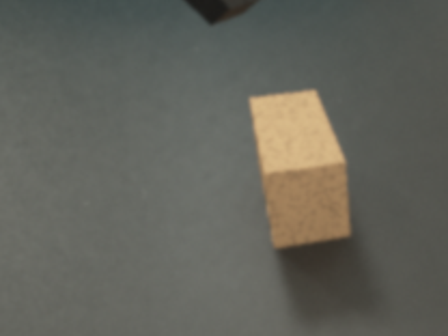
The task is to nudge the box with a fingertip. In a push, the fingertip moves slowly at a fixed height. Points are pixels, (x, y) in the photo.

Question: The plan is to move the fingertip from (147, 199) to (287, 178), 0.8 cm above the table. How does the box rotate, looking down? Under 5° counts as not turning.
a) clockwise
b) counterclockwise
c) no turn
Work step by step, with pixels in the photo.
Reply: In the photo, it goes mostly right.
The center of mass is at (296, 162). Projected to the push's height, it's at (298, 177).
The push's line passes through the center of mass.
Pushing right, through the center of mass, slides it with almost no turn.
Answer: c
